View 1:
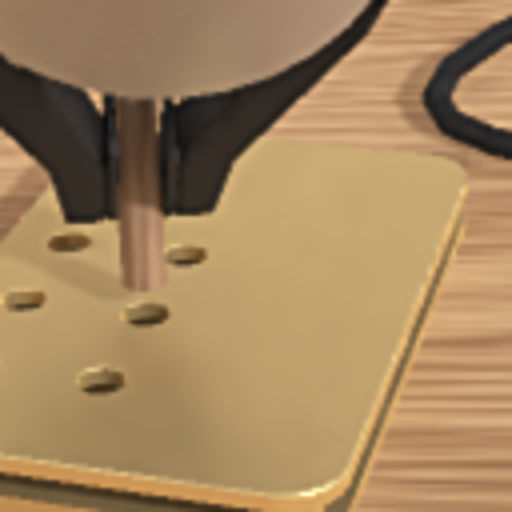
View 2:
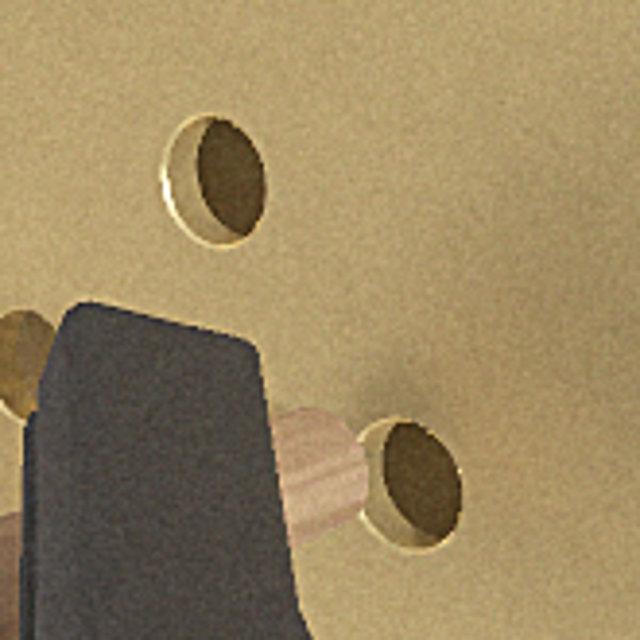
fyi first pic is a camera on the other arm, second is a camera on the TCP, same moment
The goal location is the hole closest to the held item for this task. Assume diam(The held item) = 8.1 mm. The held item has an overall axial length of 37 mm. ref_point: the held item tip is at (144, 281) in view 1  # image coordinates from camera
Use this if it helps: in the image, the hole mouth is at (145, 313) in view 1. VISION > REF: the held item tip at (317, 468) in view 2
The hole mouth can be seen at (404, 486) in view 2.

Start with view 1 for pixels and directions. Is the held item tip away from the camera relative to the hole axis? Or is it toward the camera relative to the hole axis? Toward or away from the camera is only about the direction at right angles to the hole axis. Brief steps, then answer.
View 1: tip at (144, 281), hole at (145, 313)
View 2: tip at (317, 468), hole at (404, 486)
Let g be the gap along the axis, d the offset away from view 1's camera, and s the offset to the right in view 1
s ≈ 0.0 mm
In view 1 it looks 6.0 mm out along the axis: 0.87 g + 0.49 d = 6.0
In view 2 it looks -3.1 mm across the axis (down is positive): -0.85 d - 0.53 s = -3.1
Solving: g = 4.8 mm, d = 3.6 mm
Answer: Away
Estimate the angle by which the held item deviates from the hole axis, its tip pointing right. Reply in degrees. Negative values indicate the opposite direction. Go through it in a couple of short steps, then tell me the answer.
Tip at (144, 281)
30 mm back along its center line: (135, 129)
If it were straight, that would be at (135, 129)
The difference has a component of 0.0 px left
At about 5.74 px/mm, that's 0.0 / 5.74 = 0.0 mm
Its tail end leans asin(0.0 / 30) = 0° that way
Answer: 0
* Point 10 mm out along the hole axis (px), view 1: (143, 265)
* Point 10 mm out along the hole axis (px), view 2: (305, 526)
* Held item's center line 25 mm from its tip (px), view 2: (44, 574)
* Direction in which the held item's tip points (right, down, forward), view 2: [0.73, -0.27, 0.63]
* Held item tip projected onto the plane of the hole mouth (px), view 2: (364, 450)
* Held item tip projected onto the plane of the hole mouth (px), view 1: (145, 304)
